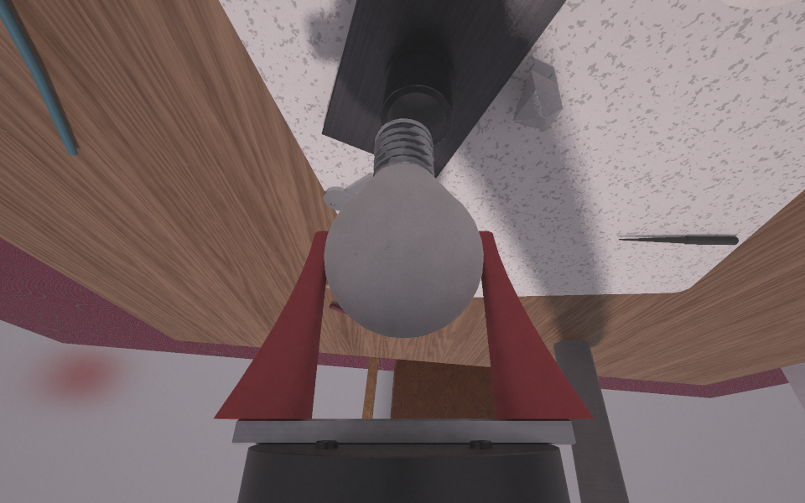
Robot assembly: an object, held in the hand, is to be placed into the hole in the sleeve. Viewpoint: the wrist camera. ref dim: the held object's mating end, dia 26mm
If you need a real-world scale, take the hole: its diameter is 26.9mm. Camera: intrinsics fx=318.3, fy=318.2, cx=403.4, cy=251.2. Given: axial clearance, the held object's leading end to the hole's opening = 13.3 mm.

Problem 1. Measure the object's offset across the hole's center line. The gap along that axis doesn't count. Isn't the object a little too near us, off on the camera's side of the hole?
No

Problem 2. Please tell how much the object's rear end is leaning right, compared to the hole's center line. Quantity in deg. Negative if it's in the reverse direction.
4.2

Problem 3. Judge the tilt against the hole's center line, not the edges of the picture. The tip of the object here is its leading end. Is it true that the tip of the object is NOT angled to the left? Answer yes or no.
no

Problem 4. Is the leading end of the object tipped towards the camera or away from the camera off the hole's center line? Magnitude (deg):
4.8° towards
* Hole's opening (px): (416, 120)
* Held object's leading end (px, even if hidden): (403, 141)
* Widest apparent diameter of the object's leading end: 53 px
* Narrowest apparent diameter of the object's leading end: 41 px
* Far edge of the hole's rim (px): (413, 144)
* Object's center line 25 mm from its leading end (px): (403, 184)
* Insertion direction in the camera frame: [0.07, -0.83, 0.55]
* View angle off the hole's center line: 34.0°
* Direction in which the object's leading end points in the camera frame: [0.00, -0.88, 0.48]
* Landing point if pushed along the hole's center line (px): (405, 123)
